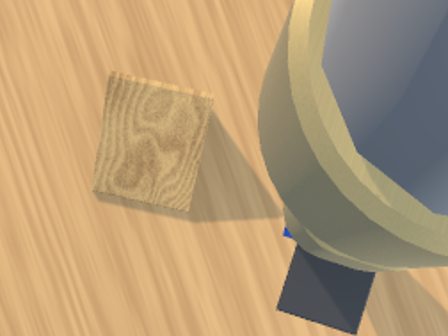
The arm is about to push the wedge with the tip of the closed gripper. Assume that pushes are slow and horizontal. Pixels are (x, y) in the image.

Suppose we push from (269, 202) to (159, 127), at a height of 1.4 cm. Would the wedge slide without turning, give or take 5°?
Yes
